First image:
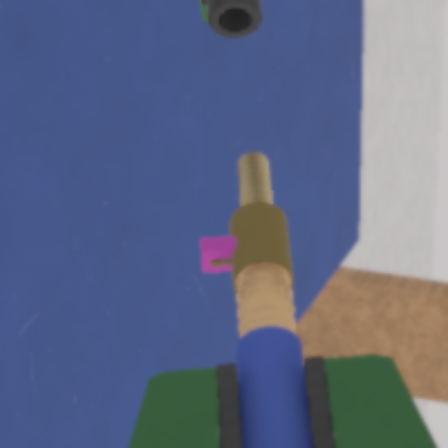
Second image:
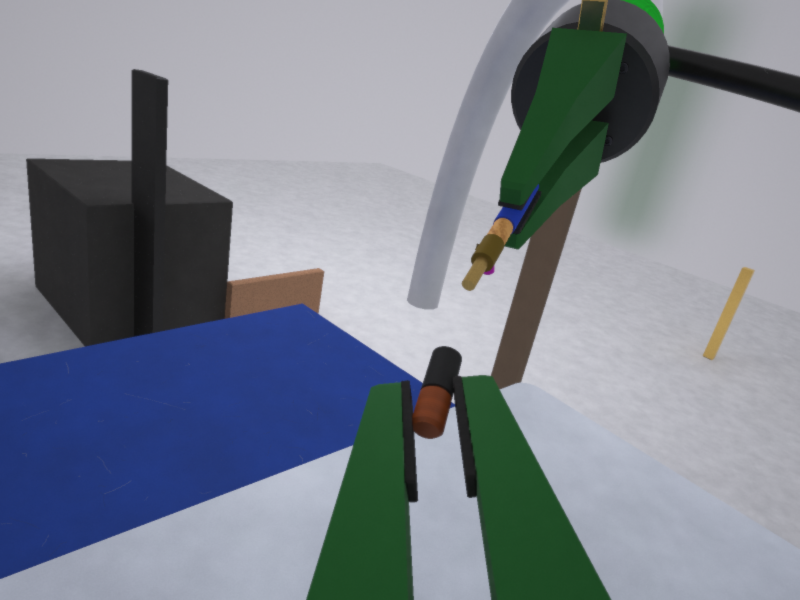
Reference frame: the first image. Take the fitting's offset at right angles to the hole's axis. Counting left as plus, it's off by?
-1 mm

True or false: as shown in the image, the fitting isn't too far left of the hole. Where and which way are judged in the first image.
True

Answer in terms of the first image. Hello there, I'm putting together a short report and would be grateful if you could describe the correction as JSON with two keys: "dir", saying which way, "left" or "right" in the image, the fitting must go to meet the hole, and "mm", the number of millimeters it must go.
{"dir": "left", "mm": 1}

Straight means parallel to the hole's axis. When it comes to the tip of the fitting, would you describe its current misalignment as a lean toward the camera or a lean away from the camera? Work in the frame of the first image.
Away

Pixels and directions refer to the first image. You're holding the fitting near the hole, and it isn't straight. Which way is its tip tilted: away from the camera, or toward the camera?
away

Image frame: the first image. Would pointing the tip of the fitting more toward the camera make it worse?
No
